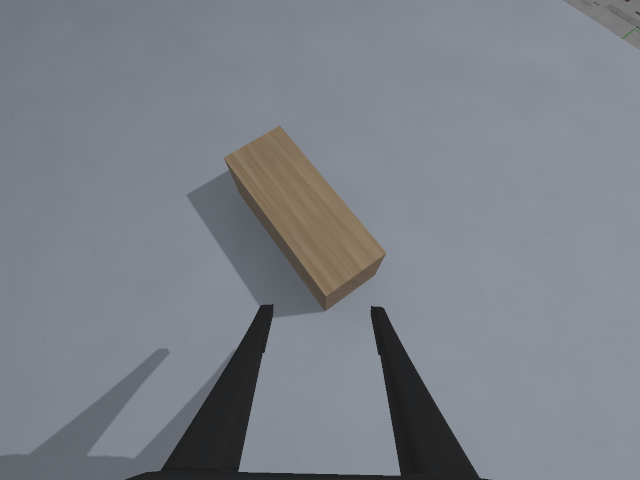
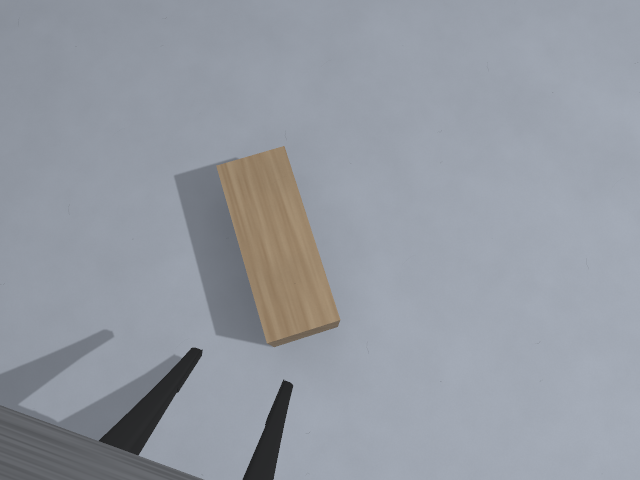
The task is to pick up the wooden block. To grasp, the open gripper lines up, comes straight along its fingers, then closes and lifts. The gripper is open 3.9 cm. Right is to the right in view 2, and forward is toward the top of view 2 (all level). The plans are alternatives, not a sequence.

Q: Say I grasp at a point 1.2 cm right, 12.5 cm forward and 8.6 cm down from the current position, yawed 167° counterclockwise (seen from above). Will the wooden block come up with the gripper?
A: No

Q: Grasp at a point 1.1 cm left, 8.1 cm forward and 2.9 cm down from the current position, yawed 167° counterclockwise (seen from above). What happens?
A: The fingers miss it, and close on air.

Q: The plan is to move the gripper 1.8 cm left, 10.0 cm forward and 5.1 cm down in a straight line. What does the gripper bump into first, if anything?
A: The wooden block
